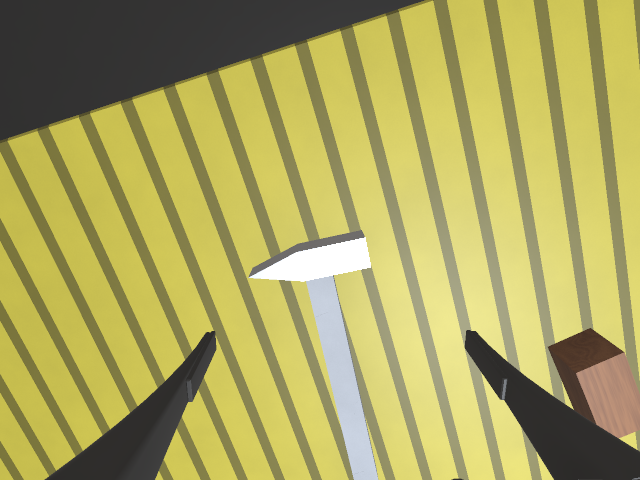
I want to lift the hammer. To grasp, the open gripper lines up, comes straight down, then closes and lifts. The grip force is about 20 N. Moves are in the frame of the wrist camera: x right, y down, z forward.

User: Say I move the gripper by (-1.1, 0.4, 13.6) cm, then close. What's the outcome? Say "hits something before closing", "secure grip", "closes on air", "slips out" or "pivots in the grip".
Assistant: secure grip

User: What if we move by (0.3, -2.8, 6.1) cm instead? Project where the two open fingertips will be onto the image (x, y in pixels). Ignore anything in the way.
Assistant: (249, 262) and (431, 262)

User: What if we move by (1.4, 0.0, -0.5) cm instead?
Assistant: (249, 342) and (505, 341)

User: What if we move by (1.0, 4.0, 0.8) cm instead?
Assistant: (245, 429) and (482, 427)

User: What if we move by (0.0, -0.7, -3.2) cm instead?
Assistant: (191, 343) and (499, 341)

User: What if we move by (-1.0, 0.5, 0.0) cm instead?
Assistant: (191, 352) and (440, 350)

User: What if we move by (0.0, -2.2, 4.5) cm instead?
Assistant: (238, 275) and (433, 275)

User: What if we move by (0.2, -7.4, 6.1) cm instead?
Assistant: (247, 179) and (428, 179)

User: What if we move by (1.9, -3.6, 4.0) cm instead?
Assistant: (273, 248) and (474, 248)
